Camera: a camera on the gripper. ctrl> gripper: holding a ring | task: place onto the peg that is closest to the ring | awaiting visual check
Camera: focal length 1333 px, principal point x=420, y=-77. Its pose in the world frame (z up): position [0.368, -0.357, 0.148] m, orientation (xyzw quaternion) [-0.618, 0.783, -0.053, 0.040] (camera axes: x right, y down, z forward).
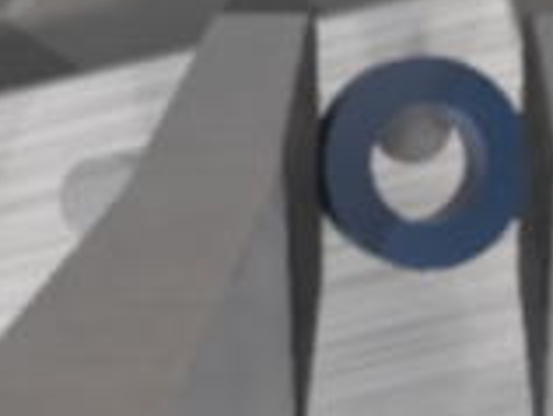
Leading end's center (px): x=410, y=160
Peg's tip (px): x=411, y=122
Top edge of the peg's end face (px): x=411, y=80
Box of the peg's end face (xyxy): [369, 80, 452, 164]
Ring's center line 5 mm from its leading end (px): x=427, y=161
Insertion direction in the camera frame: [0.00, 0.13, 0.99]
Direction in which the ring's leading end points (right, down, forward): [-0.28, 0.14, 0.95]

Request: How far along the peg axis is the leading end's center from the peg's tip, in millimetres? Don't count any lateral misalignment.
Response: Can't tell exactly when looking along the axis: about 0 to 12 mm. A look from the side would settle it.
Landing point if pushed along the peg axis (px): x=410, y=155

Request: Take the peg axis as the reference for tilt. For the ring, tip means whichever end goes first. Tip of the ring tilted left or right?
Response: Left

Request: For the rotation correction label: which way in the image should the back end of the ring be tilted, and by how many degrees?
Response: Left, 16.2°

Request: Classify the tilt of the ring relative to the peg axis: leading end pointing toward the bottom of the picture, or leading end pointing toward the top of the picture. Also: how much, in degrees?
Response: Down, 0.8°

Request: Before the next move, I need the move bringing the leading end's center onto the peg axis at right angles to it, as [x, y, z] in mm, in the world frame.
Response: [2.7, -0.7, 0.0]

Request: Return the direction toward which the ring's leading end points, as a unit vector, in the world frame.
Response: [0.05, 0.27, -0.96]

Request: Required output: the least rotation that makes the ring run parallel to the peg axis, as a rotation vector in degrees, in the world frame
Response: [-16, 3, 0]

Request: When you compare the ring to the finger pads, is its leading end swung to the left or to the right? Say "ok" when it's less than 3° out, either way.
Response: Left

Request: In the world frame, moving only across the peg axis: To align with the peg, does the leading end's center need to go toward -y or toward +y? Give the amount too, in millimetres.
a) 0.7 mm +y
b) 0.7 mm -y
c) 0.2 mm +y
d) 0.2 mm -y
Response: b

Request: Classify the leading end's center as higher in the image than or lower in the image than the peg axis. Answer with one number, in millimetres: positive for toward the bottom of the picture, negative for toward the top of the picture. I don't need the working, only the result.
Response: 2.8

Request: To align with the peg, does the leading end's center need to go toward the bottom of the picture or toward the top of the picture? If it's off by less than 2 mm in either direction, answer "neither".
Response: Up
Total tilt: 16.2°
